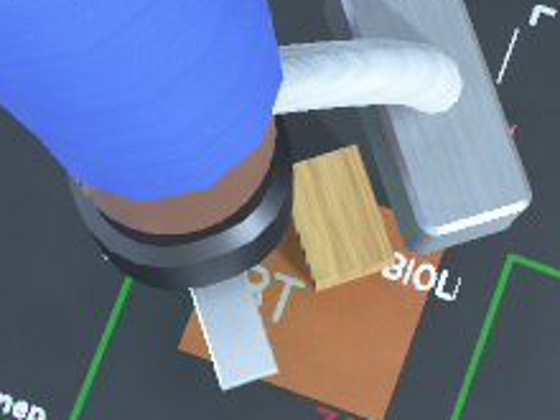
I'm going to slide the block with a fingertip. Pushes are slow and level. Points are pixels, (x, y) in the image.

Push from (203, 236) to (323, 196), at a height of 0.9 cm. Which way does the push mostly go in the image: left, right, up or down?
right

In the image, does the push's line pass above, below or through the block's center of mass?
Above it

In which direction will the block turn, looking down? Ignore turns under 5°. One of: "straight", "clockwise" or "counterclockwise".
clockwise
